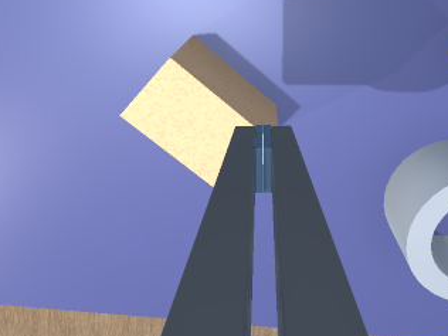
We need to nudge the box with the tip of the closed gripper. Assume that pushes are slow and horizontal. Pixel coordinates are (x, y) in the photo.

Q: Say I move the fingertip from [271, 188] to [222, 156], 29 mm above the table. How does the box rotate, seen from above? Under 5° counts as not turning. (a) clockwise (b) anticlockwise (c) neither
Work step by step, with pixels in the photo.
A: In the photo, it goes mostly left.
The center of mass is at [209, 109].
The push's line passes below the center of mass.
Pushing left, below the center of mass, turns it clockwise.
Answer: a
